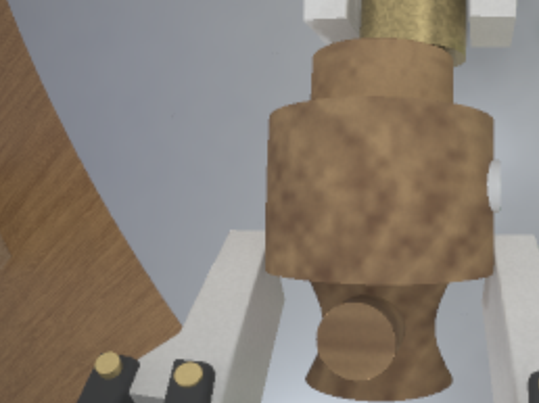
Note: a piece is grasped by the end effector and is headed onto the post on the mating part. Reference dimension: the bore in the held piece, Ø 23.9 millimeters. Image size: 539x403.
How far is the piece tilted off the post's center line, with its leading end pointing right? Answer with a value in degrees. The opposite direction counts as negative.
-1
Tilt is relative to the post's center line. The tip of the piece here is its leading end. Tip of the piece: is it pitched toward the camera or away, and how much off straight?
Away, 2°
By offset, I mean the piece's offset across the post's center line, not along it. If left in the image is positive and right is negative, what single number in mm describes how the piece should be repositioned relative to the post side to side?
-6.3 mm
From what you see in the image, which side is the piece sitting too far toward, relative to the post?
The left
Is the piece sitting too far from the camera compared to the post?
No
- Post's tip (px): (412, 58)
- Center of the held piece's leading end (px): (382, 60)
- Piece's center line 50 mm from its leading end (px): (379, 300)
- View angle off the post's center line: 74°
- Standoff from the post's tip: 1.5 mm
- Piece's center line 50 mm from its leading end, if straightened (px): (374, 298)
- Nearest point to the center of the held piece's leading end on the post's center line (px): (411, 64)
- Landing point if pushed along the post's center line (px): (383, 53)
